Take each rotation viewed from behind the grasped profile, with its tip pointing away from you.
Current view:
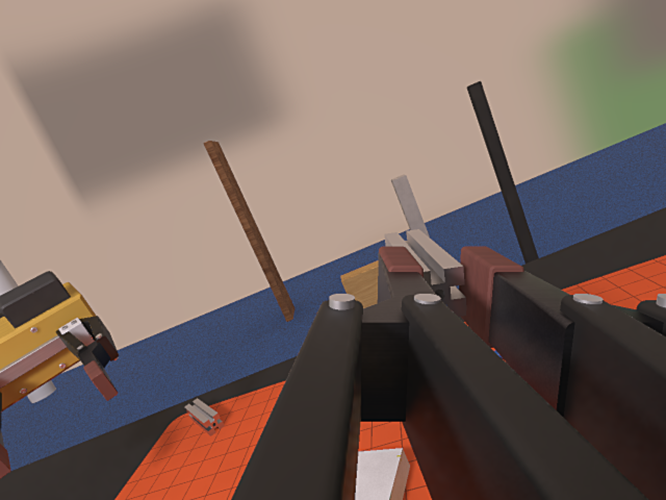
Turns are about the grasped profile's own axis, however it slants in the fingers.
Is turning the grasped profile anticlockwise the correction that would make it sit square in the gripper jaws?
No
